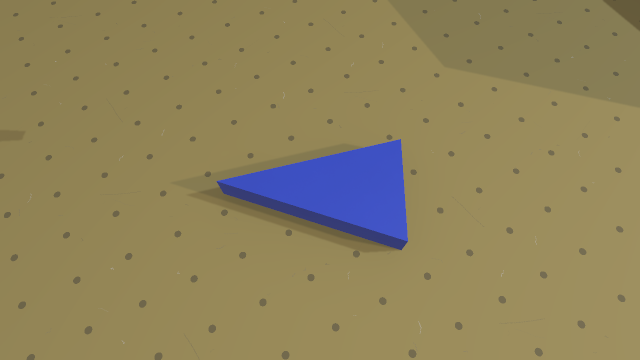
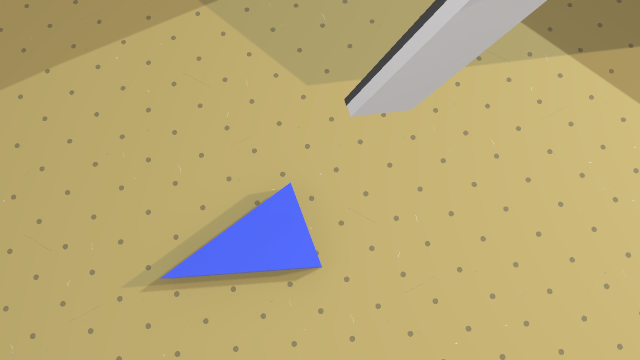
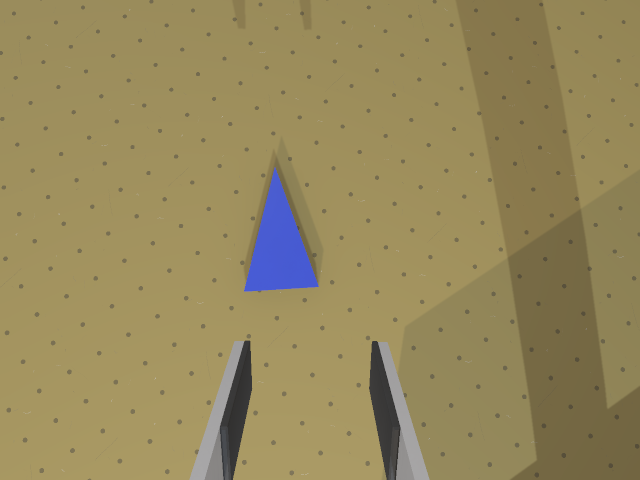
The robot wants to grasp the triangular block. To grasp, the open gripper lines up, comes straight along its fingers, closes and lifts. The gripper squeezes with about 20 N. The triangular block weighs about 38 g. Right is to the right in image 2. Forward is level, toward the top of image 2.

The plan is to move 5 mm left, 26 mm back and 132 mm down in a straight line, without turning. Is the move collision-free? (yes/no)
yes
